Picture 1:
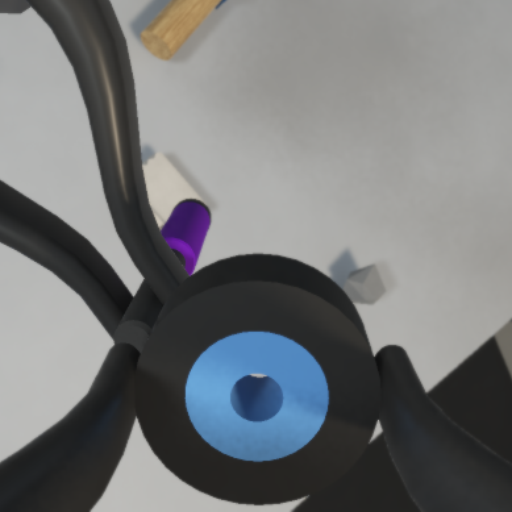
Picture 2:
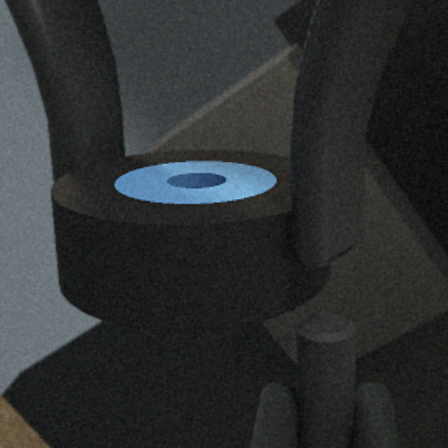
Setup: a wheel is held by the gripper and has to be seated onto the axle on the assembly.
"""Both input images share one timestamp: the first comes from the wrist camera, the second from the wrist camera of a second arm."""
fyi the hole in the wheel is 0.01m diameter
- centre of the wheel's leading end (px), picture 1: (259, 355)
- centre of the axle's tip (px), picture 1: (133, 341)
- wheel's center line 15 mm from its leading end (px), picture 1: (257, 393)
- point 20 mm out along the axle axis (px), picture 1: (110, 391)
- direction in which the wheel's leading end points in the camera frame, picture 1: [0.03, -0.22, 0.98]
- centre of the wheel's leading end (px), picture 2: (199, 271)
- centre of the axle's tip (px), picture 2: (326, 322)
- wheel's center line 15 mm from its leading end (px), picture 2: (197, 189)
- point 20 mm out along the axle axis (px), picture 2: (327, 198)
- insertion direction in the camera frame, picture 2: [-0.01, 0.97, 0.26]
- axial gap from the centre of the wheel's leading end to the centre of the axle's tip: 2 mm
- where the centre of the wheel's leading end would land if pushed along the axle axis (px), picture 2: (200, 282)
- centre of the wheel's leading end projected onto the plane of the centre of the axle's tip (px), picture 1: (259, 351)

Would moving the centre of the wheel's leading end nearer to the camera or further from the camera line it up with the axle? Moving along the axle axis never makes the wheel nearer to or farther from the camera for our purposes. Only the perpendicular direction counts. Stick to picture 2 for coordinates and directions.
nearer

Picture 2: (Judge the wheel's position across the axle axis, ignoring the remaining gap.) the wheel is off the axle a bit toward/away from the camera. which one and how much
away, 18 mm
